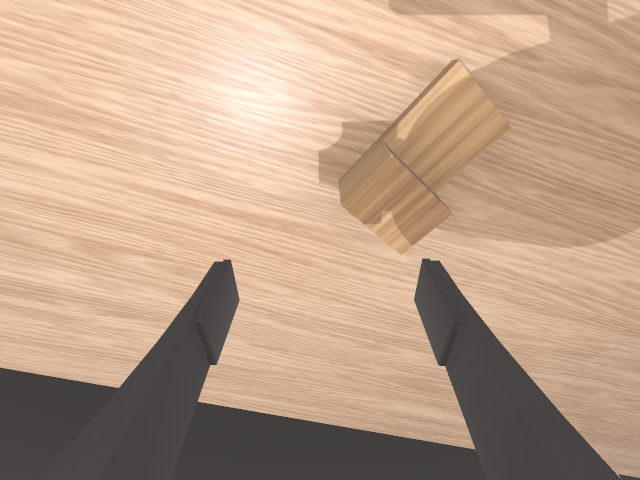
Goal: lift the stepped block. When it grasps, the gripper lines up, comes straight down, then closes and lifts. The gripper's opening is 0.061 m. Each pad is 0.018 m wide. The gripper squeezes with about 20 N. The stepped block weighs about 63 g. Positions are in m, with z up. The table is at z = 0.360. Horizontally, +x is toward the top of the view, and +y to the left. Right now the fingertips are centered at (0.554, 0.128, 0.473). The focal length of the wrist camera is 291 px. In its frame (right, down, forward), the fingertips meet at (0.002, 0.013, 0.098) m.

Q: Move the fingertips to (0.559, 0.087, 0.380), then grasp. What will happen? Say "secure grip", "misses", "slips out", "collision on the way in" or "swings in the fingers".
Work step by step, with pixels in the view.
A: Open fingertips: (342, 173) and (444, 172)
Their height above the table: 0.020 m
Way in: clear.
The fingers overlap it by 0.020 m from their tips.
They meet a corner or a slope.
That's too steep for friction to hold.
Answer: slips out
